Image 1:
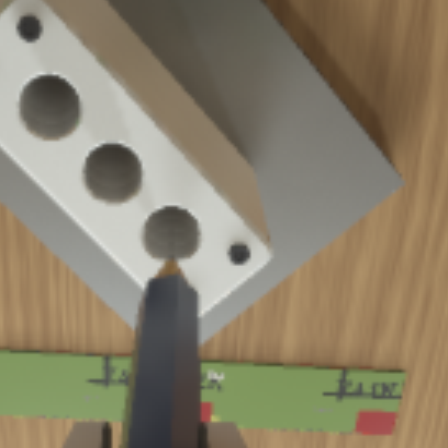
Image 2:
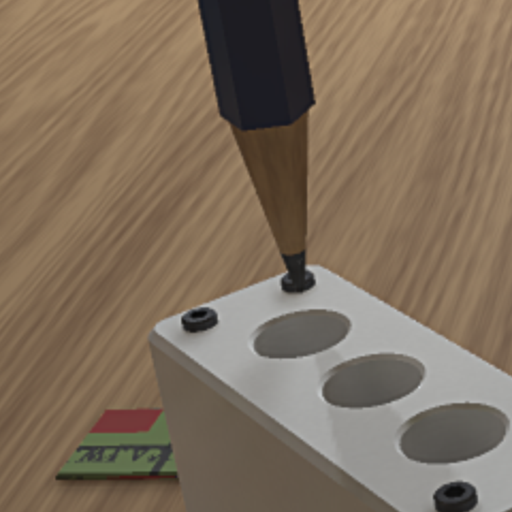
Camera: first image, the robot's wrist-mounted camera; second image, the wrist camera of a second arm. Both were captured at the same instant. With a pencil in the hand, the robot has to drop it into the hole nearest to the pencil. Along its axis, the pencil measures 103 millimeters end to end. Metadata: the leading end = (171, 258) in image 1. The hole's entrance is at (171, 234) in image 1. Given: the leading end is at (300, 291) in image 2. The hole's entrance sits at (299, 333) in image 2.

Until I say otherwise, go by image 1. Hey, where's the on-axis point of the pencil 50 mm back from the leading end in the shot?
(164, 367)
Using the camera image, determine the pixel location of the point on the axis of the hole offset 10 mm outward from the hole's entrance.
(172, 255)
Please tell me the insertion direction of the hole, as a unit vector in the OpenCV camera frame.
[0.00, -0.58, 0.82]
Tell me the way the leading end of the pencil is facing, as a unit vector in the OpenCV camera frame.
[0.03, -0.50, 0.87]
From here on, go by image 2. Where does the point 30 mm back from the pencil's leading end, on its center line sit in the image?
(257, 51)
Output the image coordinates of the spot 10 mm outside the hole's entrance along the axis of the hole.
(284, 254)
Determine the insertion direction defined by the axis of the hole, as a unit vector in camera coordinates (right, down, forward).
[0.10, 0.92, 0.38]
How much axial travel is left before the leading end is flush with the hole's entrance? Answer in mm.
3.8 mm
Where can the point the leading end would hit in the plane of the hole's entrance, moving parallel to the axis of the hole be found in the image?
(306, 320)
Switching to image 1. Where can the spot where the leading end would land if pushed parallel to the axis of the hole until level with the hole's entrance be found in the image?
(171, 250)
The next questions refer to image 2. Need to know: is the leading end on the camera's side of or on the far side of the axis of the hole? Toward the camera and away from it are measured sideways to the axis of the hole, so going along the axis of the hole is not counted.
Far side
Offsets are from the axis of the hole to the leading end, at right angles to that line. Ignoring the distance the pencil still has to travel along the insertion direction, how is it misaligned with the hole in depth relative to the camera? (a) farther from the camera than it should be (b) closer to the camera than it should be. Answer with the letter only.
a
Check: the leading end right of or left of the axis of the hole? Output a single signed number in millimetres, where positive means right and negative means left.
1.0
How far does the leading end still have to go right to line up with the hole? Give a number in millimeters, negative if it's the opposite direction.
-1.0
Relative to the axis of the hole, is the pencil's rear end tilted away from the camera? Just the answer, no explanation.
No
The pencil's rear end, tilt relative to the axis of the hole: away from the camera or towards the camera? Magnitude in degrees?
Towards, 5.7 degrees
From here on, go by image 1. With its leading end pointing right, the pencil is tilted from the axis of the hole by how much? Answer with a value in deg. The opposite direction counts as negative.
1.8
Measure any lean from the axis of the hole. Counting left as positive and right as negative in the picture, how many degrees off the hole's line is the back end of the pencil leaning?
1.8°
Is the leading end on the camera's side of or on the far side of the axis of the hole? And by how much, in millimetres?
Far side, 3.1 mm
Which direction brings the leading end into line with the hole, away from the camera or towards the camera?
Towards
